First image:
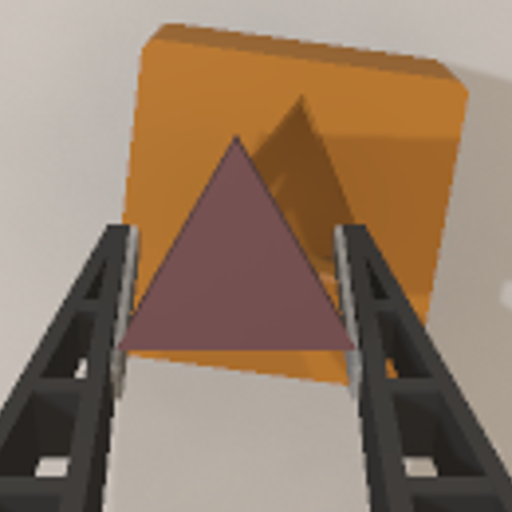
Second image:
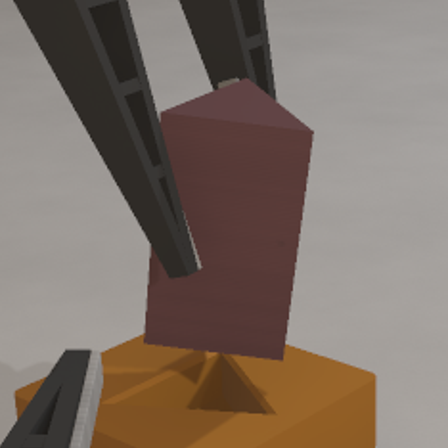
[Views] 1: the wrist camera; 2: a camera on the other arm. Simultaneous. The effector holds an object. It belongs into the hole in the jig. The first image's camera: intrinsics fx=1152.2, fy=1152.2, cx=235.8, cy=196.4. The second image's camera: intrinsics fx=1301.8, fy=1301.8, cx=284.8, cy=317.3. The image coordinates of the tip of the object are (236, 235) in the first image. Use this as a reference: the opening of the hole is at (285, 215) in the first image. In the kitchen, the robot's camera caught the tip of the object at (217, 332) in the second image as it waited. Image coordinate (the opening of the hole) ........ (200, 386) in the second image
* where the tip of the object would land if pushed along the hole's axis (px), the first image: (237, 220)
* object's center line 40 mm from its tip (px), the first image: (236, 270)
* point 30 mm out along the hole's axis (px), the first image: (288, 272)
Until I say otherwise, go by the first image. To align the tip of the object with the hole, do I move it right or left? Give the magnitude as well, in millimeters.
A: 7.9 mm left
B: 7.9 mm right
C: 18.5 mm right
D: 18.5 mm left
B
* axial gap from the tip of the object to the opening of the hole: 8.9 mm
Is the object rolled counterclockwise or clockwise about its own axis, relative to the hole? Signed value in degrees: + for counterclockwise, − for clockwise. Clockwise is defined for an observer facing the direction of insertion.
8
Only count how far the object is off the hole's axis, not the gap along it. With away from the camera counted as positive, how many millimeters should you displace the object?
-1.0 mm
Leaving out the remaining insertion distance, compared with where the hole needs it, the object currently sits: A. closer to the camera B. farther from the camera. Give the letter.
B
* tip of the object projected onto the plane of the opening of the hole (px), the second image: (218, 370)
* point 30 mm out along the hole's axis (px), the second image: (193, 248)
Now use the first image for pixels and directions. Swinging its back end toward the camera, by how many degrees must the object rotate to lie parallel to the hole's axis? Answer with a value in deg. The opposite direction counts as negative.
-10
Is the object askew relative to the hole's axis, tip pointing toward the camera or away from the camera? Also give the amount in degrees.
away, 10°
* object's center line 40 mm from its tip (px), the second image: (235, 153)
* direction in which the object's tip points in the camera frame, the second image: [-0.11, 0.86, 0.49]
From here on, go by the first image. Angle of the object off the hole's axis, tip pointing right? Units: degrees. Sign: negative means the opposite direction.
-1
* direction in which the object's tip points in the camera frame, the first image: [0.00, -0.08, 1.00]
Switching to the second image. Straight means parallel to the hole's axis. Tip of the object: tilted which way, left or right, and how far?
7° to the left
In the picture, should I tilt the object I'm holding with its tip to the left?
No
